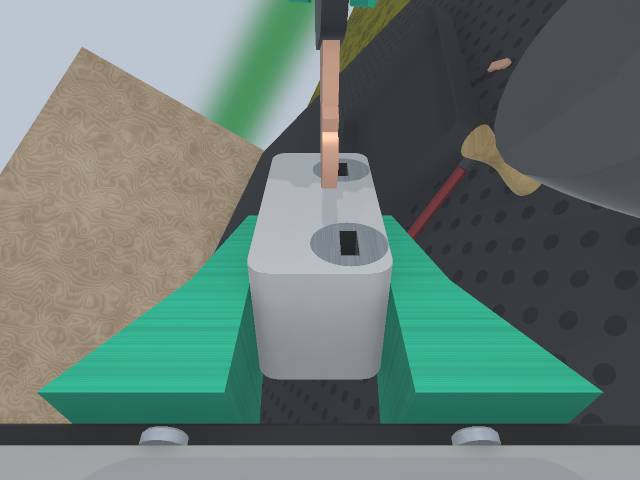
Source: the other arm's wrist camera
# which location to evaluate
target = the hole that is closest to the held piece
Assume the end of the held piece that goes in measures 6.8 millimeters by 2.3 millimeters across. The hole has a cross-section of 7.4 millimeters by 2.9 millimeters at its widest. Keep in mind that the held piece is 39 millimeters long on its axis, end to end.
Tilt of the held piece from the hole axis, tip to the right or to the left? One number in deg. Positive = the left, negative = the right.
-1.0
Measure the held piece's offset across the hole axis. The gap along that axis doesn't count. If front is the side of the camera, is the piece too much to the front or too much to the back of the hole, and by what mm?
Too much to the back, 2.5 mm.
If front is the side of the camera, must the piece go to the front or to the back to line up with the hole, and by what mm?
To the front, 2.5 mm.
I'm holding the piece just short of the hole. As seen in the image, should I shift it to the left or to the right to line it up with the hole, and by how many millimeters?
To the right, 3.5 mm
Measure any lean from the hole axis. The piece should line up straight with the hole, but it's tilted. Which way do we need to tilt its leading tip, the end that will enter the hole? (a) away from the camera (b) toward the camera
a
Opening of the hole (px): (349, 242)
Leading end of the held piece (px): (328, 187)
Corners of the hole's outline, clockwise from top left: (339, 230), (356, 230), (359, 255), (341, 255)
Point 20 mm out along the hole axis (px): (354, 121)
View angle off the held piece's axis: 82.0 degrees
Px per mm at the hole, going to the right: 6.1
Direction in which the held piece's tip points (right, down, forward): [0.00, 0.96, 0.26]
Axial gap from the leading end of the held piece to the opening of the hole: 8.7 mm
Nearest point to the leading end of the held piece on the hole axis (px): (351, 195)
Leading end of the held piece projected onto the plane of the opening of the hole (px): (328, 234)
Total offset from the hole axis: 4.3 mm
